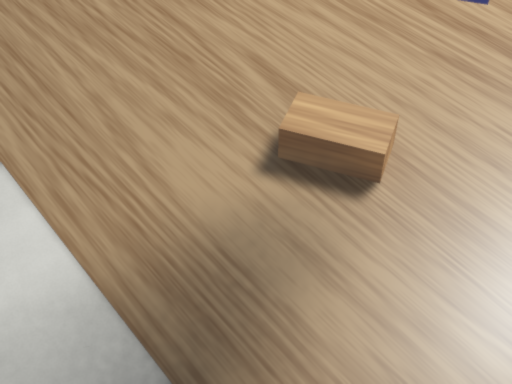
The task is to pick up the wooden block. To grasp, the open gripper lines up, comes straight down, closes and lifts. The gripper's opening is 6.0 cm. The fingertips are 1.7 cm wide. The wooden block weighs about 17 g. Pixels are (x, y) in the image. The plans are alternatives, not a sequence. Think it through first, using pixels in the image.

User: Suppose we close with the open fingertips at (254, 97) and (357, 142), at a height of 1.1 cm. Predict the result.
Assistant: Way in: a finger hits the wooden block at (376, 127).
Answer: A finger hits the wooden block on the way in.

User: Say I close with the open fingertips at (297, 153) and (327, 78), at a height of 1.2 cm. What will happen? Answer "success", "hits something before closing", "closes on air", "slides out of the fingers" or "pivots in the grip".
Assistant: Way in: clear.
The fingers overlap it by 0.7 cm from their tips.
Width at the pads: 3.1 cm
Once gripped, the pads press on it head-on.
Weight: about 17 g
Center of mass: (337, 136), 1.5 cm horizontally from the middle of where it's gripped
The pads can hold that.
Answer: success
